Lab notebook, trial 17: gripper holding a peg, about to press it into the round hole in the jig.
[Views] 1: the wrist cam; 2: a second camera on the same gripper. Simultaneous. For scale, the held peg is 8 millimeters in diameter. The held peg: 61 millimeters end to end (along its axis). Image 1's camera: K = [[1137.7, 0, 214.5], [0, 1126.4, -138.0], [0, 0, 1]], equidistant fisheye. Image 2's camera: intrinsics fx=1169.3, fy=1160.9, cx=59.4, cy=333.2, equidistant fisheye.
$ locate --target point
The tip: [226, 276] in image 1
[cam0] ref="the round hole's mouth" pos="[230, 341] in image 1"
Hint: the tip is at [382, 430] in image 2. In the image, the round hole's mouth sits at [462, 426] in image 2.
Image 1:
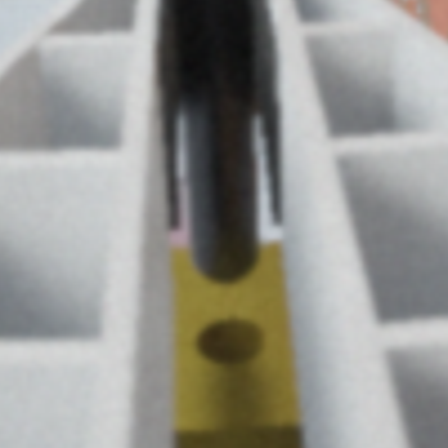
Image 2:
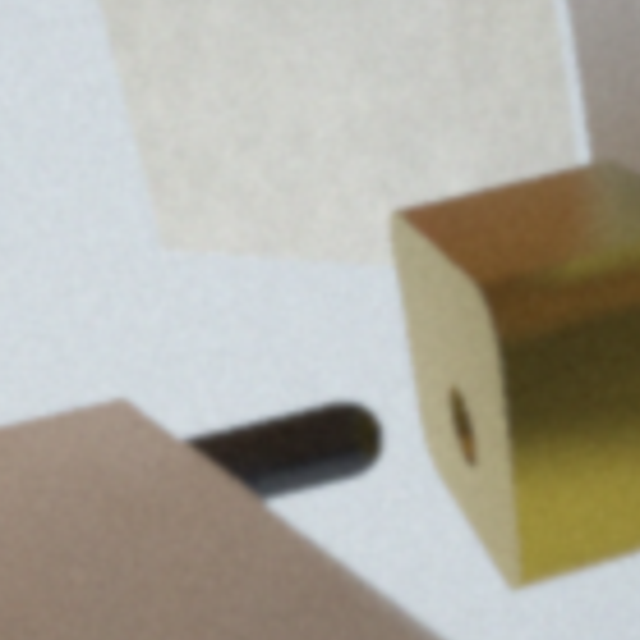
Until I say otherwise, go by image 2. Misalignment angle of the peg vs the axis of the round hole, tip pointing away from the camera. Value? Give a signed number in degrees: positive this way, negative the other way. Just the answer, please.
2.0
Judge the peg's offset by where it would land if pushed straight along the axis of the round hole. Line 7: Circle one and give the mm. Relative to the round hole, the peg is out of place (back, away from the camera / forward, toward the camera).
Back, away from the camera, 3 mm
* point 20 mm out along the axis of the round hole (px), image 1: [220, 204]
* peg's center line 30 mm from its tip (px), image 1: [215, 51]
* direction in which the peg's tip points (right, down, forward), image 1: [0.04, 0.94, 0.34]
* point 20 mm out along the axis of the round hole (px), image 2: [261, 478]
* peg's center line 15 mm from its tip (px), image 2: [234, 467]
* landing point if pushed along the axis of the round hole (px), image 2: [452, 411]
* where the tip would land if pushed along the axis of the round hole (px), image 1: [230, 322]
